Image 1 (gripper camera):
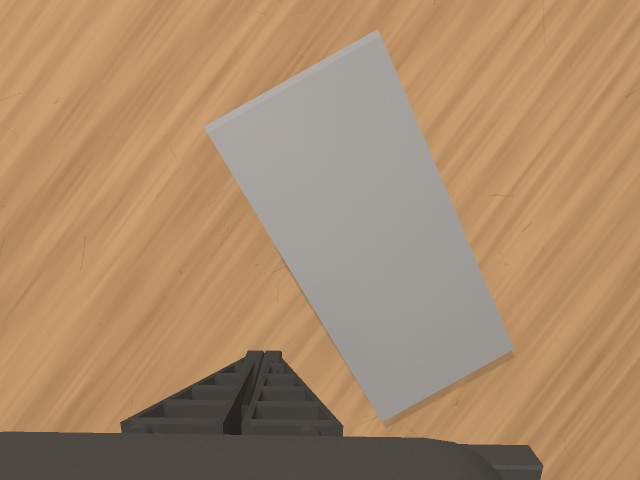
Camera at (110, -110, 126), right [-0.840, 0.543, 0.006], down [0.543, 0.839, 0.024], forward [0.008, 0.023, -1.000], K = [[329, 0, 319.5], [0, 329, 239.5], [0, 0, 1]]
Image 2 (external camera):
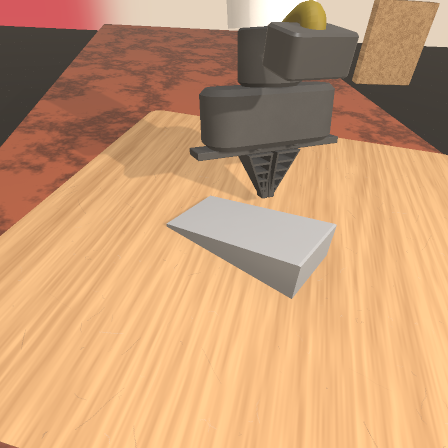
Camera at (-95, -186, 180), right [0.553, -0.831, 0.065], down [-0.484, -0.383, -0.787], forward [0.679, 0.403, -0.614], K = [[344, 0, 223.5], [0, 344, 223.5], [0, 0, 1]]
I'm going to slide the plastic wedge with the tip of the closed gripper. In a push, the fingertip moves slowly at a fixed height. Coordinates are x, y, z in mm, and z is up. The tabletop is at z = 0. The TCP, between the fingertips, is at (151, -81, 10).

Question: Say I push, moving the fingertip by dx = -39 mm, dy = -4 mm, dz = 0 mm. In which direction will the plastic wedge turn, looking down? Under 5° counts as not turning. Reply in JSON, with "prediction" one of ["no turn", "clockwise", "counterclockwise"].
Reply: {"prediction": "counterclockwise"}

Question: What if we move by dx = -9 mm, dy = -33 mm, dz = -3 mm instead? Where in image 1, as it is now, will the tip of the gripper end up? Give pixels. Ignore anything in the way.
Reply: (238, 269)

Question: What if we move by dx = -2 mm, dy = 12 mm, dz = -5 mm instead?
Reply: (289, 382)

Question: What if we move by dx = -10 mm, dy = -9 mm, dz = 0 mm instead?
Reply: (275, 326)

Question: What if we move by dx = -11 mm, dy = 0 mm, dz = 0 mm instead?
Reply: (291, 346)

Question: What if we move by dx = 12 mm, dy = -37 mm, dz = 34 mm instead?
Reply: (122, 319)
